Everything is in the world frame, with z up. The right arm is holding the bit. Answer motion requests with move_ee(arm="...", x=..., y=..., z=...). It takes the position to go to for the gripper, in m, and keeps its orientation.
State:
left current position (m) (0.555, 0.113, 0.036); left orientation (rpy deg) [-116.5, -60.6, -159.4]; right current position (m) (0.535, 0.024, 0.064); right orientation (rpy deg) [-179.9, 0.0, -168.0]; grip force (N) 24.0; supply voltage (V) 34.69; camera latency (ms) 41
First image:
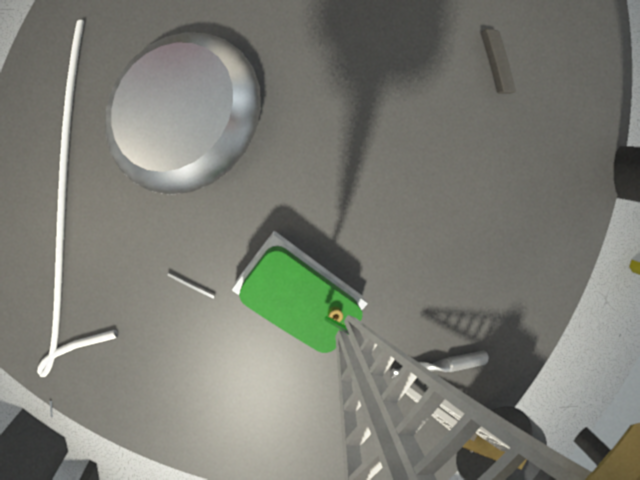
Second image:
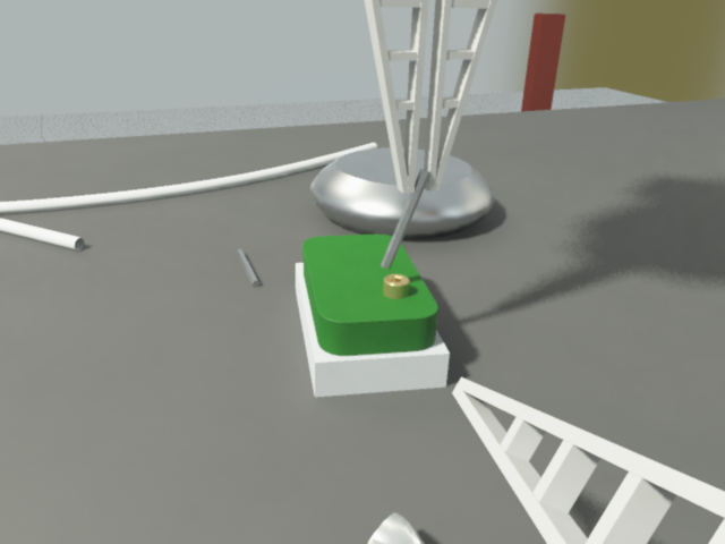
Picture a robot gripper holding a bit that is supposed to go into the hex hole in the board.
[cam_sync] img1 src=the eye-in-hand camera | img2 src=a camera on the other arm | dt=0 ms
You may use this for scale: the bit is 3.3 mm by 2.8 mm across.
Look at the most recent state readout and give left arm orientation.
[-116.5, -60.6, -159.4]
